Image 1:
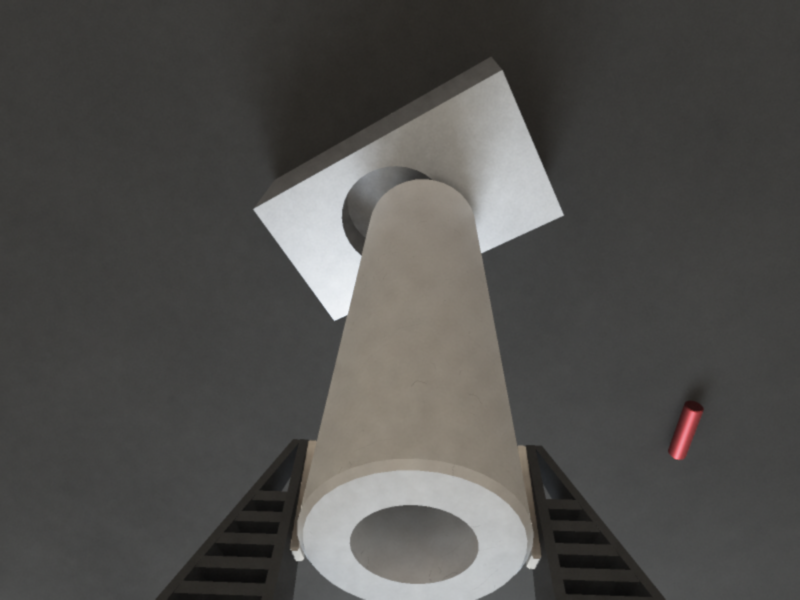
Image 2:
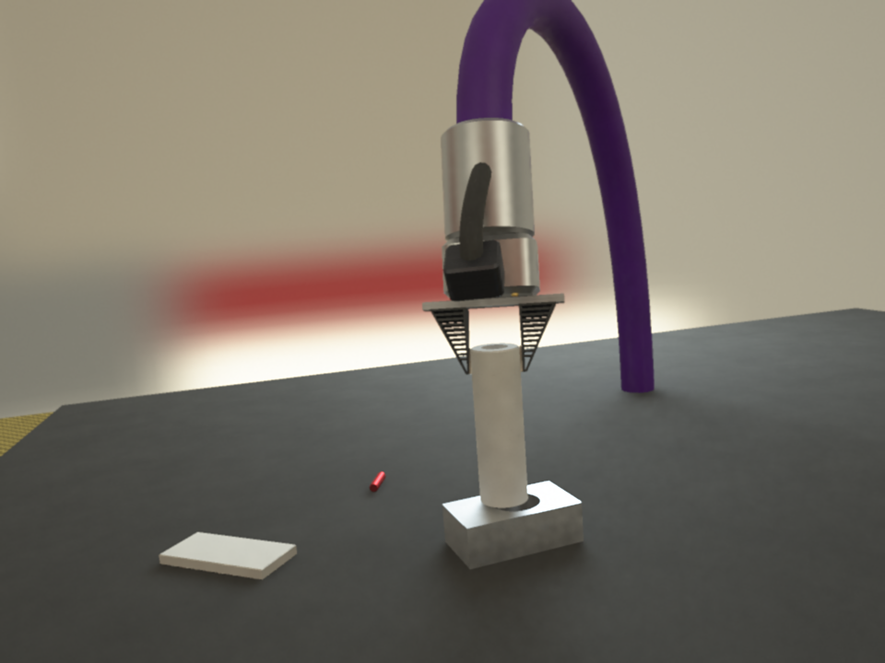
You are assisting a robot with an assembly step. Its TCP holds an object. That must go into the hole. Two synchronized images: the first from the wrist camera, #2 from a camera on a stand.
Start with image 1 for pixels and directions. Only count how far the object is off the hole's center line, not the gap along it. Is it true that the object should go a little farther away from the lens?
No
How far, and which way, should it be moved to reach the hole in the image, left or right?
8.7 mm left
